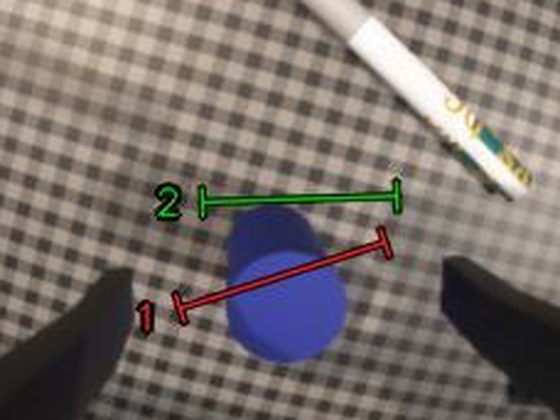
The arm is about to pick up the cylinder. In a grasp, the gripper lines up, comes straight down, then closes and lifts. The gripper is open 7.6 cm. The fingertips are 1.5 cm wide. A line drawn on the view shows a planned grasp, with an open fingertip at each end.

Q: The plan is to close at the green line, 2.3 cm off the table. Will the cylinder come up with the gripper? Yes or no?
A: No
